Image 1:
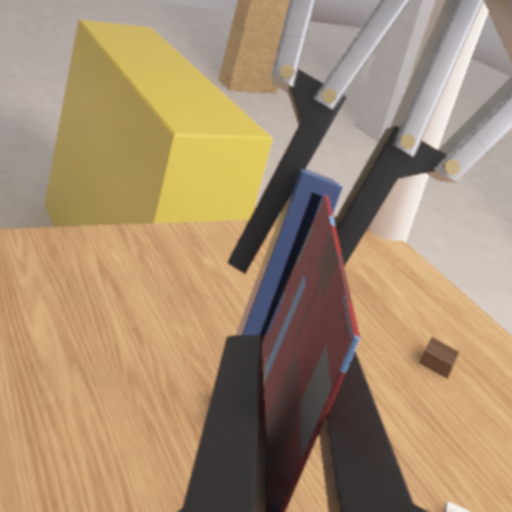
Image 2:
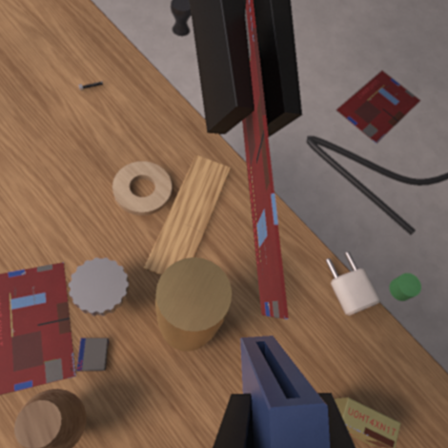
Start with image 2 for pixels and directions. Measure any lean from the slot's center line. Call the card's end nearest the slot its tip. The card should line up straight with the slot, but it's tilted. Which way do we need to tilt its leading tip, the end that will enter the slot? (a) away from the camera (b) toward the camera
a
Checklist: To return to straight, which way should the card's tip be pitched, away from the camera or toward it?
The tip should be pitched 8° away from the camera.
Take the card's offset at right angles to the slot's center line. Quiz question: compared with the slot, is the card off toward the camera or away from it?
Toward it
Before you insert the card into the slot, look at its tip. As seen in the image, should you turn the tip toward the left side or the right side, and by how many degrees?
The left side, 3 degrees
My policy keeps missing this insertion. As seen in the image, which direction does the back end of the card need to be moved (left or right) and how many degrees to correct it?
Right, 3 degrees
